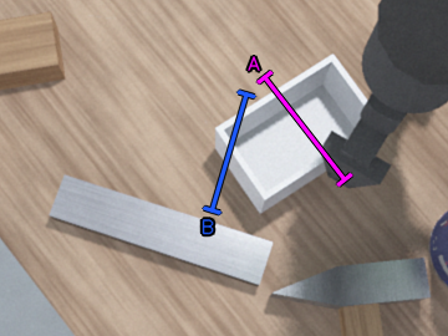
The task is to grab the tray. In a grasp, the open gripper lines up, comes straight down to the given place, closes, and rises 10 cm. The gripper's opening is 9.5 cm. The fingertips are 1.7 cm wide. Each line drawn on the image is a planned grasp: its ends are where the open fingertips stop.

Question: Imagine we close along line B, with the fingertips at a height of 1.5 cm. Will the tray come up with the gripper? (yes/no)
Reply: no
